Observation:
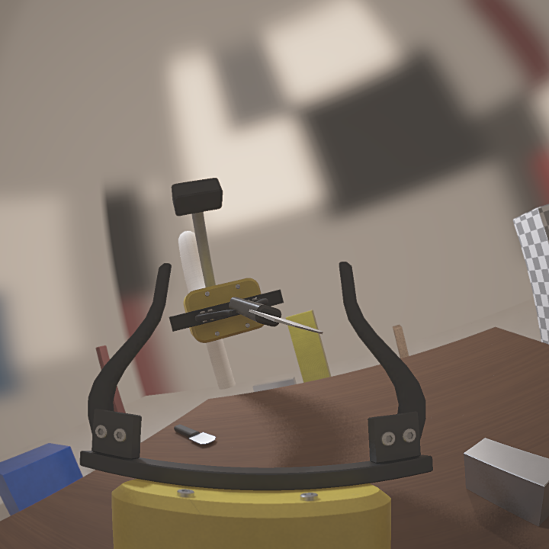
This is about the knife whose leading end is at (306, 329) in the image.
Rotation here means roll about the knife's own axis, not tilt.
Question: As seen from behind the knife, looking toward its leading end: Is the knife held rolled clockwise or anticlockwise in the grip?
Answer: anticlockwise
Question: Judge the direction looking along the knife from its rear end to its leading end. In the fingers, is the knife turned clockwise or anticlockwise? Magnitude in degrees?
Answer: 30 deg anticlockwise
